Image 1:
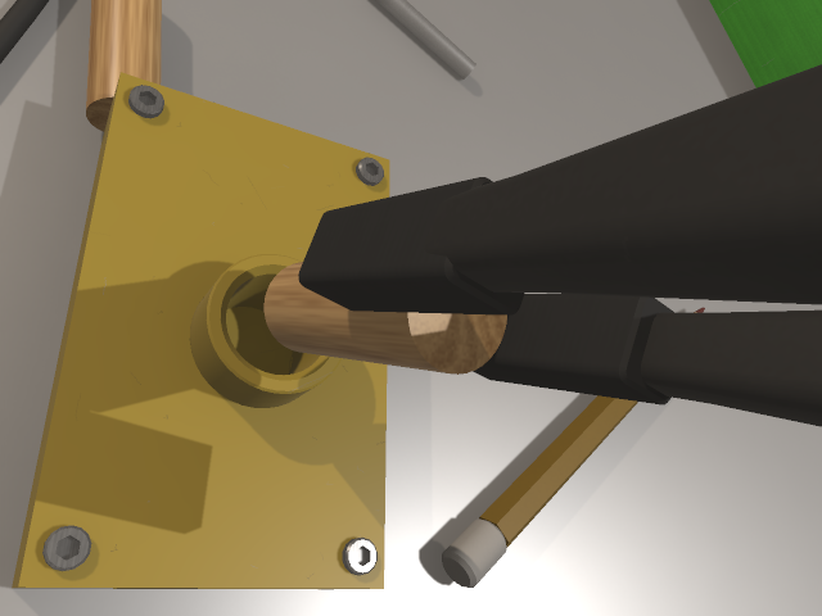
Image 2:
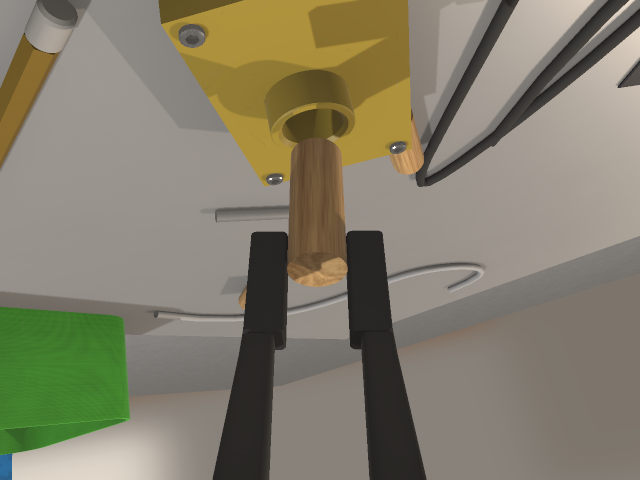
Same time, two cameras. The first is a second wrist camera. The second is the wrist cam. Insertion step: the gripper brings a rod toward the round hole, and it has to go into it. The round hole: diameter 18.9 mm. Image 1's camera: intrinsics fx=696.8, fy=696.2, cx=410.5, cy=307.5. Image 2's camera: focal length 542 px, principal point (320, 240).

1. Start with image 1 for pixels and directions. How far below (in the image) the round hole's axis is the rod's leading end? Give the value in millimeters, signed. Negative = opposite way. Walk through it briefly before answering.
Tip at (306, 307), round hole at (281, 321)
Gap along the axis ≈ 9.6 mm
Pushed straight in, it lands at (286, 325)
Its miss has a component of 3.0 px toward the bottom of the picture
Scale that way ≈ 5.29 px/mm
Offset = 3.0 / 5.29 = 0.6 mm
=> 0.6
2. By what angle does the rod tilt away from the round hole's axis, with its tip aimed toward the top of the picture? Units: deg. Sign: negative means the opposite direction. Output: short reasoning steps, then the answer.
Tip at (306, 307)
10 mm back along its center line: (335, 307)
If it were straight, that would be at (331, 285)
The difference has a component of 19.2 px toward the bottom of the picture
At about 5.96 px/mm, that's 19.2 / 5.96 = 3.2 mm
Its rear end leans asin(3.2 / 10) = 19° that way, so its tip points toward the top of the picture
=> 19
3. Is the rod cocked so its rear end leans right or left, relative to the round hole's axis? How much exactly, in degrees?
7° right
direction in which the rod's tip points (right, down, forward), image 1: [-0.57, -0.01, 0.82]
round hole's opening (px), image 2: (313, 130)
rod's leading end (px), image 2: (316, 157)
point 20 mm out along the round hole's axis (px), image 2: (326, 188)
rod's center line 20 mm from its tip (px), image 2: (316, 207)
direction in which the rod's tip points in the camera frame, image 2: [-0.01, -0.78, 0.62]
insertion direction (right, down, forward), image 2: [-0.19, -0.92, 0.35]
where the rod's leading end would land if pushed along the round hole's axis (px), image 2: (310, 129)
